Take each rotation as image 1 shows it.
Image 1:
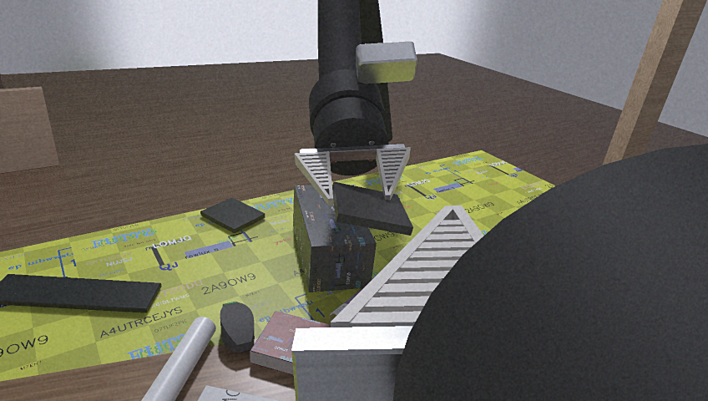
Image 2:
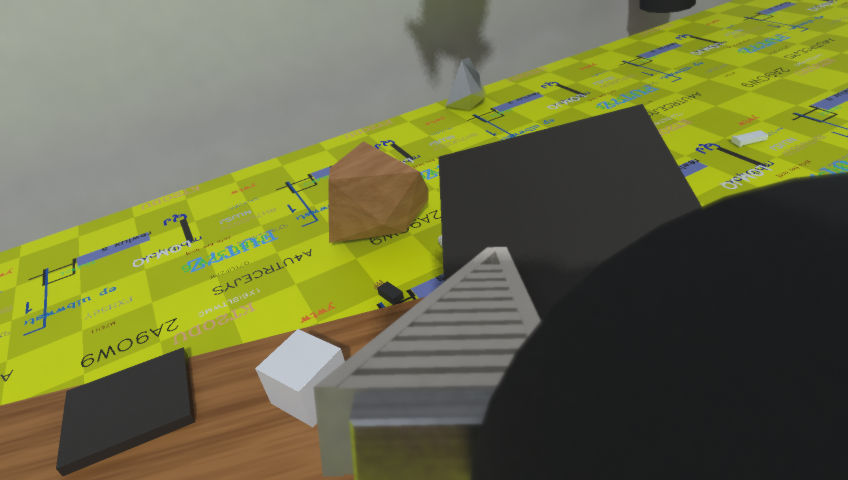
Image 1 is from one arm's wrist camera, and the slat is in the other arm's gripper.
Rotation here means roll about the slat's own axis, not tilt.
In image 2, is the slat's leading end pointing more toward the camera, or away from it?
away
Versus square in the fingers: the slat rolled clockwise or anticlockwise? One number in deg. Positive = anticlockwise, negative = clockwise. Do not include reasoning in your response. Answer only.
-16
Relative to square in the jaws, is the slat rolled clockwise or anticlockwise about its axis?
clockwise
